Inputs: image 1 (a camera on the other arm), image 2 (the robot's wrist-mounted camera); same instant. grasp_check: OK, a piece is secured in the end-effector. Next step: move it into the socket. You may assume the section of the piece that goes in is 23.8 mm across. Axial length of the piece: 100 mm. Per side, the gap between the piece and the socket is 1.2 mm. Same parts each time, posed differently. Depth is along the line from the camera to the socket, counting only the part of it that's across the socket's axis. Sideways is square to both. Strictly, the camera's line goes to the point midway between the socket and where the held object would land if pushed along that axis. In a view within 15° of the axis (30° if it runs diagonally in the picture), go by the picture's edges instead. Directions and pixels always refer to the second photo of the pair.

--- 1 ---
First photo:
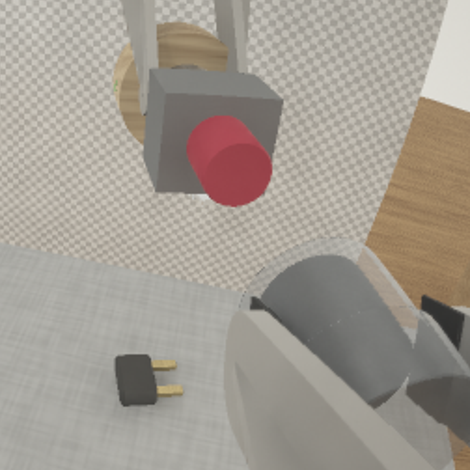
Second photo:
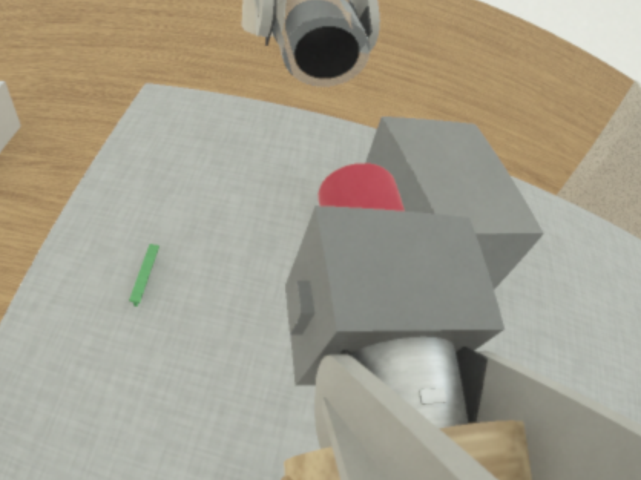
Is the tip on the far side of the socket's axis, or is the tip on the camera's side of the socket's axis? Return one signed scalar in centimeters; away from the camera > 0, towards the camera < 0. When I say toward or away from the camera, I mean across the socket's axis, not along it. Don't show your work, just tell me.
0.04

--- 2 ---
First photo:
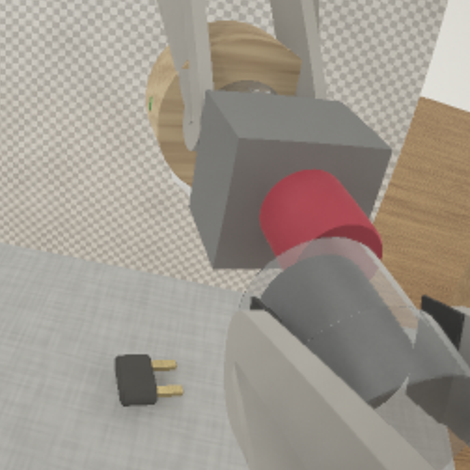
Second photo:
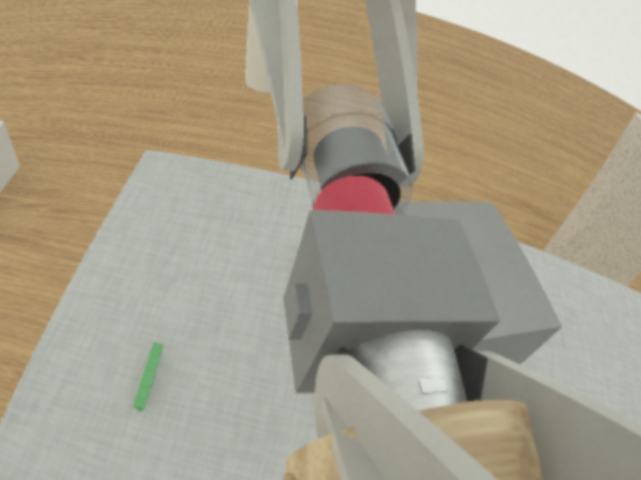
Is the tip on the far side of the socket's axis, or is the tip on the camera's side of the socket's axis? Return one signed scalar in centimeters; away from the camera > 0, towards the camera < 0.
-0.85

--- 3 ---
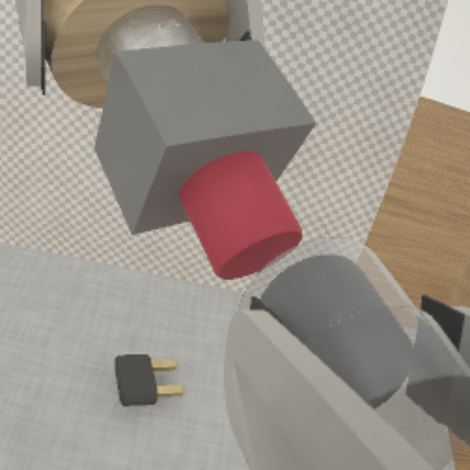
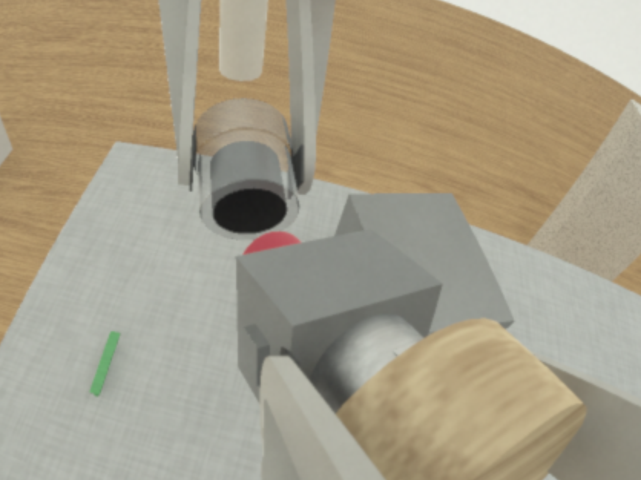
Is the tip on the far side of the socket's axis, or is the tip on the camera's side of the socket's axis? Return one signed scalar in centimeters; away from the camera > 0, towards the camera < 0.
0.19
